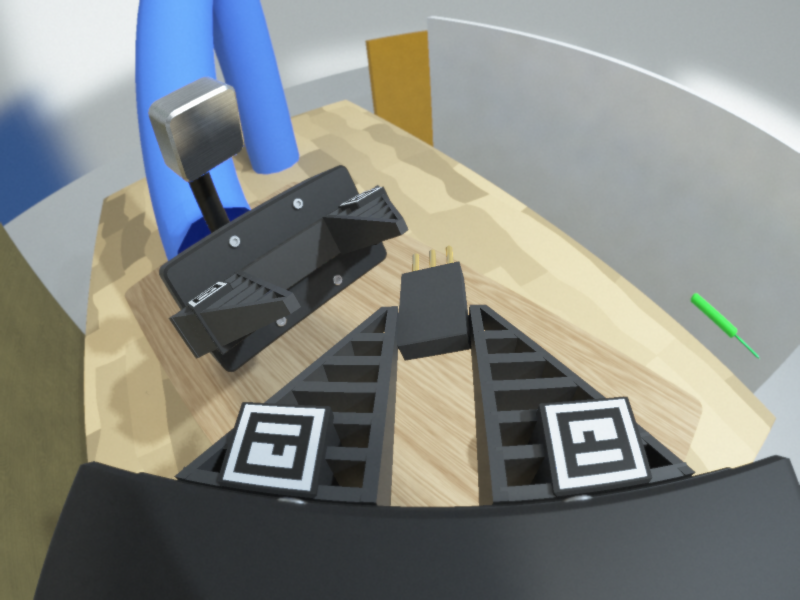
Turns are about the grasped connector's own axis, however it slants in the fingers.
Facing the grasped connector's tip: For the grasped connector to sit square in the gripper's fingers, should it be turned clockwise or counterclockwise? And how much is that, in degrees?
Counterclockwise, 13.8 degrees
